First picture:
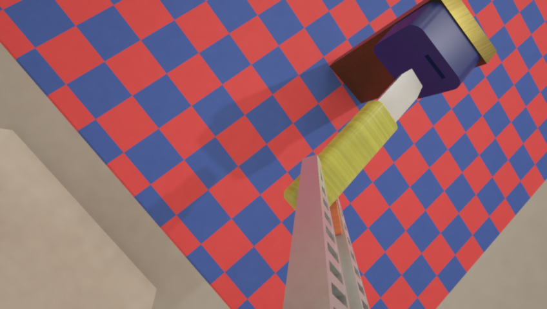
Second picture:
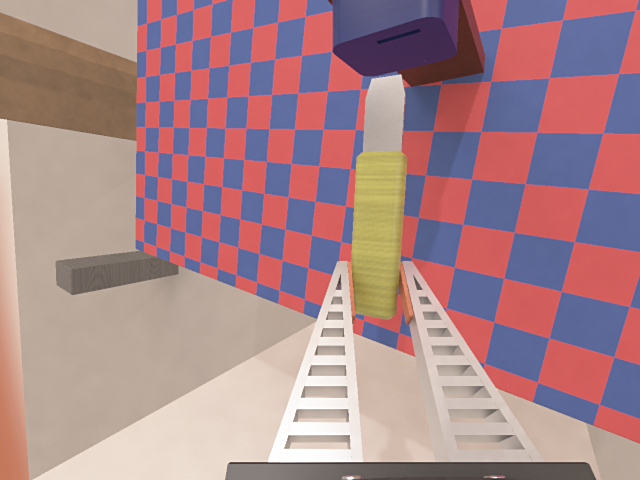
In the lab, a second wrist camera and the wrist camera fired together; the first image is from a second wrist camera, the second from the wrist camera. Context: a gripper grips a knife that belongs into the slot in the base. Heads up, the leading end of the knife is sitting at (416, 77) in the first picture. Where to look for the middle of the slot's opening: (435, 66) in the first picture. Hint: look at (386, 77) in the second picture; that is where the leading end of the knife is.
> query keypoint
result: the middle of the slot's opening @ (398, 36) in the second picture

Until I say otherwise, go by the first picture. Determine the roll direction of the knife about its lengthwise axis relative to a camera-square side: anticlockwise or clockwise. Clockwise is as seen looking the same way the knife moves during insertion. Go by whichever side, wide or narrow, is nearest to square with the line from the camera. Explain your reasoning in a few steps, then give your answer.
Across its leading end, its midline runs from (411, 68) to (421, 86)
Square to the camera, that would run from (407, 71) to (425, 84)
So it's rolled about 28° clockwise
Answer: Clockwise

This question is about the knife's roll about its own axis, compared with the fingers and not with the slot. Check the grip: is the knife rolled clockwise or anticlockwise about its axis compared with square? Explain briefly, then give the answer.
Across its leading end, its midline runs from (411, 68) to (421, 86)
Square in the fingers, that would run from (415, 68) to (417, 86)
So it's rolled about 27° anticlockwise
Answer: Anticlockwise

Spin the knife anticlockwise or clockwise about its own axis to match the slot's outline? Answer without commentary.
Anticlockwise

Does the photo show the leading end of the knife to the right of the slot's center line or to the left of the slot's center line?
Left

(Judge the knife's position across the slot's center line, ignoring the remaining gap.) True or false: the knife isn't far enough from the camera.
True

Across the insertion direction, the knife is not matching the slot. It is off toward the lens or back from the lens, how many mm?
Toward the lens, 2.2 mm.

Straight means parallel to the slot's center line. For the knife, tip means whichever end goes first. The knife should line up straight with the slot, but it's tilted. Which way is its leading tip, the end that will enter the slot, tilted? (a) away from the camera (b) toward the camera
a

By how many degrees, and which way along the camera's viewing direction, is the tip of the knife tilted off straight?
2° away from the camera

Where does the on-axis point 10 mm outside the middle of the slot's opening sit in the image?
(425, 78)

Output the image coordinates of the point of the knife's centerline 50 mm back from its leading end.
(363, 136)

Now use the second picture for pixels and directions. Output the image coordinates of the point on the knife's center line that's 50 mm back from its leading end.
(379, 196)

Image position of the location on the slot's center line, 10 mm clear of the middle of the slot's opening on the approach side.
(397, 62)

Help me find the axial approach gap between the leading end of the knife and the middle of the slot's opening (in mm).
15.0 mm

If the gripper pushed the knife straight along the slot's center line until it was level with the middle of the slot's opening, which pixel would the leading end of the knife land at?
(387, 39)

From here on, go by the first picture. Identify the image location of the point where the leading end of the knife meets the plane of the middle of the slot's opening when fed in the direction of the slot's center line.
(431, 60)
